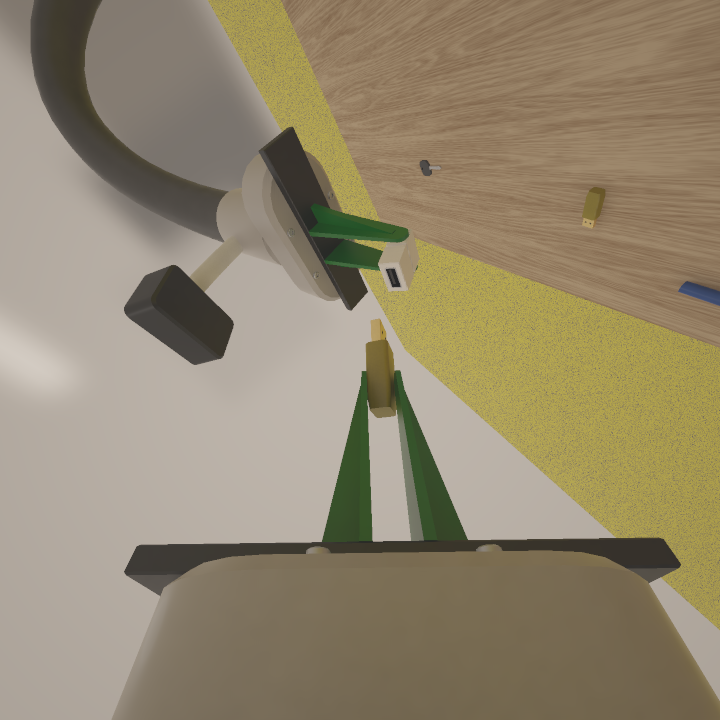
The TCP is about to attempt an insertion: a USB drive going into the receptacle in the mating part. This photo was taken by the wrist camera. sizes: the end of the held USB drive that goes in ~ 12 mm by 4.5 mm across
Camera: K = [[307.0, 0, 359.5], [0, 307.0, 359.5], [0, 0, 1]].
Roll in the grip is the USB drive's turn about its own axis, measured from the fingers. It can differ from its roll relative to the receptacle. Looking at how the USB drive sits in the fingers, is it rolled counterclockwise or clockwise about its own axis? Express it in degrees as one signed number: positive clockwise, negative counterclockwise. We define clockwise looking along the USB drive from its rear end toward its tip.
-17
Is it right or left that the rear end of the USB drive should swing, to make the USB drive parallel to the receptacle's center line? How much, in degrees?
19° left
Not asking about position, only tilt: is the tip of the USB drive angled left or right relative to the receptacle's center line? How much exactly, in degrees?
19° left
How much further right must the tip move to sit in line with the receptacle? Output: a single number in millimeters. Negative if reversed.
-1.6
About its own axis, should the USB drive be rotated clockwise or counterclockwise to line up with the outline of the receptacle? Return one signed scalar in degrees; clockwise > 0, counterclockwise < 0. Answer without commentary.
-4
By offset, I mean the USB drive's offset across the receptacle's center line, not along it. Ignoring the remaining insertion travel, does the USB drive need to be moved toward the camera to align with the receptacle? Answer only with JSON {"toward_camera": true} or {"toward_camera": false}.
{"toward_camera": true}
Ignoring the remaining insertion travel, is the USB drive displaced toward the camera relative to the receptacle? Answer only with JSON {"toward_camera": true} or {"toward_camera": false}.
{"toward_camera": false}
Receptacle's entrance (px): [393, 278]
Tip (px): [378, 326]
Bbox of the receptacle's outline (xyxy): [385, 268, 401, 287]
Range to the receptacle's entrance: 16.3 cm
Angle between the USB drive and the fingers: 21°
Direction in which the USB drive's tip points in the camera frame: [-0.01, -0.87, 0.49]
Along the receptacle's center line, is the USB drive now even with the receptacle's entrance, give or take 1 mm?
No
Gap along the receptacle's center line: 29.9 mm
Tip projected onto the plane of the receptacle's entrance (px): [395, 281]
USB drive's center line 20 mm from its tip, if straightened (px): [365, 361]
